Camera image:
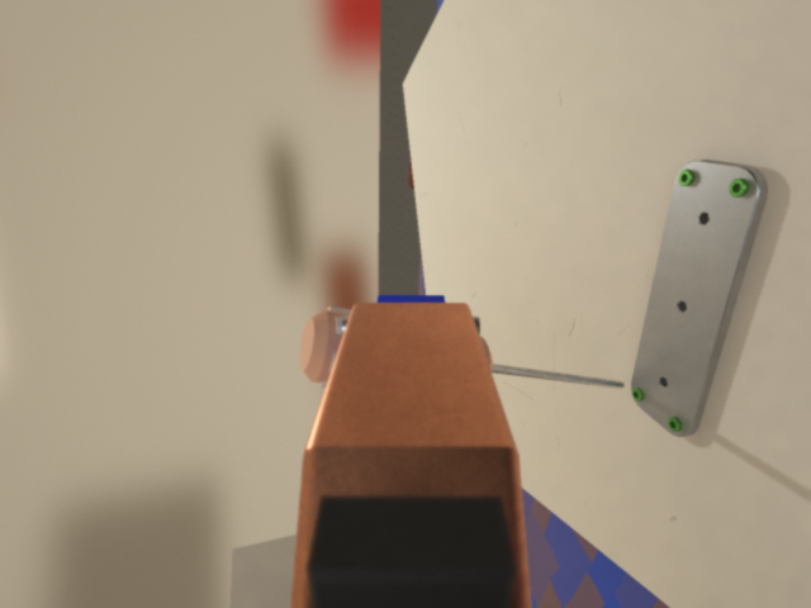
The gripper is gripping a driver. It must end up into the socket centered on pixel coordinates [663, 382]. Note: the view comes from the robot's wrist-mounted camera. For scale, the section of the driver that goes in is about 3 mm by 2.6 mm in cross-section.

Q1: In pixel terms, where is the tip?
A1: (621, 384)
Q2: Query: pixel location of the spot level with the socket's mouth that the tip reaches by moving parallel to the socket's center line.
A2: (627, 383)
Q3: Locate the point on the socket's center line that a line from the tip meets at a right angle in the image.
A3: (656, 383)
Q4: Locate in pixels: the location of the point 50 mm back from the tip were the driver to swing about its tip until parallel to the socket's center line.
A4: (502, 406)
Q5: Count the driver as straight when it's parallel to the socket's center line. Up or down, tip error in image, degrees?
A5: Down 12°
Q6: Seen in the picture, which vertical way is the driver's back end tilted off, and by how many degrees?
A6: Up, 12°
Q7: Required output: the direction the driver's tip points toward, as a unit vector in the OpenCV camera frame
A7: [0.90, 0.17, 0.41]
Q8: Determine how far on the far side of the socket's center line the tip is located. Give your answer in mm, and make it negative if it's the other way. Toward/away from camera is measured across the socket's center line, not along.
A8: 18.7
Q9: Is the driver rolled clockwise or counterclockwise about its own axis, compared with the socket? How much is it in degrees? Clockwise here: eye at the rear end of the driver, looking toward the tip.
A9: Unclear from this view: somewhere between 46° clockwise and 2° counterclockwise. I'd look again from closer, or from another side.
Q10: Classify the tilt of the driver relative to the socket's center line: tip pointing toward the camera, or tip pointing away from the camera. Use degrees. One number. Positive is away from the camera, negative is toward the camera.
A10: 15
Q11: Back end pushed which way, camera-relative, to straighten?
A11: Away from the camera.
